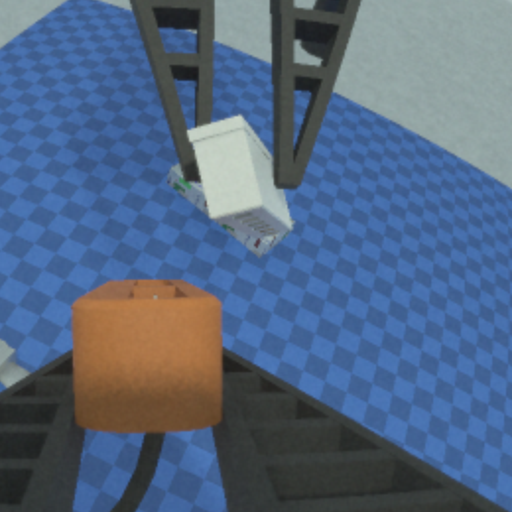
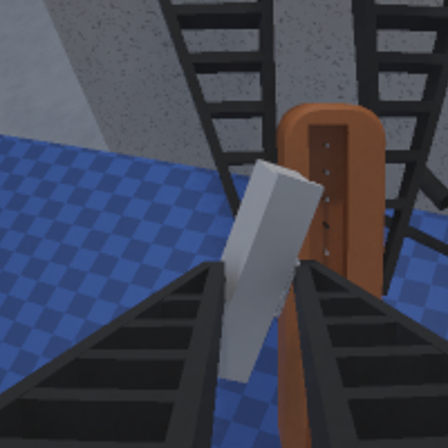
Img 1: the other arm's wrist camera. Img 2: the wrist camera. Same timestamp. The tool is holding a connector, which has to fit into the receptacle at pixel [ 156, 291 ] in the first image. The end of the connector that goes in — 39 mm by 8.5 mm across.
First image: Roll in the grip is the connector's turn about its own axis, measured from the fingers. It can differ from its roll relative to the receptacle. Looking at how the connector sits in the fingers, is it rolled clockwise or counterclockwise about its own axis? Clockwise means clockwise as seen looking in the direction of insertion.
Clockwise
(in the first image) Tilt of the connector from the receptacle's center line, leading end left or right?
Right
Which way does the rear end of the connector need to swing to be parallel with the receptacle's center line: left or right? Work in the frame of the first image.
Right
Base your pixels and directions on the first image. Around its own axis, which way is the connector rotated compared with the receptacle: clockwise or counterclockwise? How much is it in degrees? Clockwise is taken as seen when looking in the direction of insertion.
20° clockwise
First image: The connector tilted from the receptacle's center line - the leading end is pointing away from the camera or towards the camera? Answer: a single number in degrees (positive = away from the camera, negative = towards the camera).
-6
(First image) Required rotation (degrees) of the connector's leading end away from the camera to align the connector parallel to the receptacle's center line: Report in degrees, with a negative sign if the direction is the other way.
6
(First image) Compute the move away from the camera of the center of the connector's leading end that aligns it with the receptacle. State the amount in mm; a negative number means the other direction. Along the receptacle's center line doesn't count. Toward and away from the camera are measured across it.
-7.6
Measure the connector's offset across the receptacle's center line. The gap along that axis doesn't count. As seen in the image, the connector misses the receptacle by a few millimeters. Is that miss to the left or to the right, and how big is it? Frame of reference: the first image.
To the right, 18.6 mm
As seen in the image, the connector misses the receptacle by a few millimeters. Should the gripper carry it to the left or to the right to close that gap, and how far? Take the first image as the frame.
To the left, 18.6 mm
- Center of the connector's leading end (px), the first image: (258, 225)
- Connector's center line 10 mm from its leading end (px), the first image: (246, 174)
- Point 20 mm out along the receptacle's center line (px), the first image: (153, 176)
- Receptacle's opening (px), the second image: (328, 215)
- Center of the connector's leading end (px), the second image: (243, 255)
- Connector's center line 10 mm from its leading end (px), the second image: (255, 274)
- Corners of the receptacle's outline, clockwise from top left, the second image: (308, 124), (348, 124), (346, 300), (308, 301)
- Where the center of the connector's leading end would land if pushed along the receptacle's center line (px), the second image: (240, 242)
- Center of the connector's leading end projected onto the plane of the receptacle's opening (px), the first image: (259, 288)
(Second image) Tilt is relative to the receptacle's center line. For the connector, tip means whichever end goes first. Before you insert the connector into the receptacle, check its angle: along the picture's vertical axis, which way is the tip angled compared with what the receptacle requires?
Up
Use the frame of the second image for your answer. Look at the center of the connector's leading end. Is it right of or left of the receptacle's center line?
Left
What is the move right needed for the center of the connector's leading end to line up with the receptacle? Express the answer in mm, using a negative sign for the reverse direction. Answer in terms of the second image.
19.2
